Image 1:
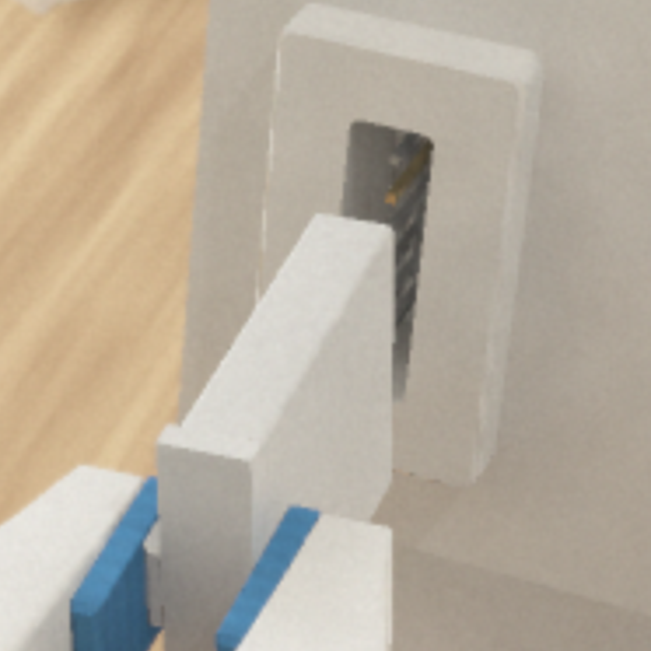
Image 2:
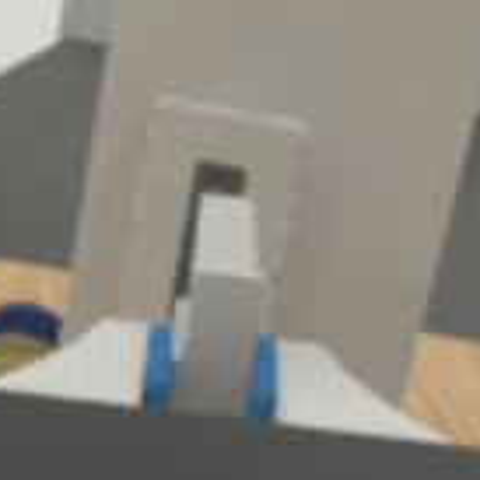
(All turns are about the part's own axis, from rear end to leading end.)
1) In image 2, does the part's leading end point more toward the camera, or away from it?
Away
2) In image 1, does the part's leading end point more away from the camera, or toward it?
Away
